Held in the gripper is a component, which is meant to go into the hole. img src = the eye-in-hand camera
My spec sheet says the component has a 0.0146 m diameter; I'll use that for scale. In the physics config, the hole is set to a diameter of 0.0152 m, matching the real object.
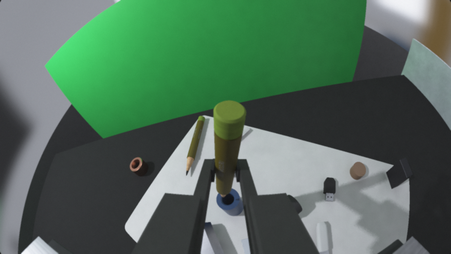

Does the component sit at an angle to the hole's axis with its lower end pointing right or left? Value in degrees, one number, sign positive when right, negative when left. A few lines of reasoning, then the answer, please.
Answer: Lower end at (223, 197)
50 mm back along its center line: (224, 181)
If it were straight, that would be at (210, 181)
The difference has a component of 13.5 px right
At about 1.13 px/mm, that's 13.5 / 1.13 = 11.9 mm
Its tail end leans asin(11.9 / 50) = 14° that way, so its lower end points left
=> -14
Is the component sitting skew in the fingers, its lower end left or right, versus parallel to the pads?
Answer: Left
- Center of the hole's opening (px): (227, 198)
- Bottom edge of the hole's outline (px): (227, 204)
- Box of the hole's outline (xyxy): [221, 192, 234, 204]
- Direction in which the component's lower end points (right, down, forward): [-0.04, 0.66, 0.75]
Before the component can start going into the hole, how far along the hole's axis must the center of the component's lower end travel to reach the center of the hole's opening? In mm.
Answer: Hard to tell at this size: about 0 to 17 mm. A closer look would help.
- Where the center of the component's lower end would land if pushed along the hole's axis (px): (225, 200)
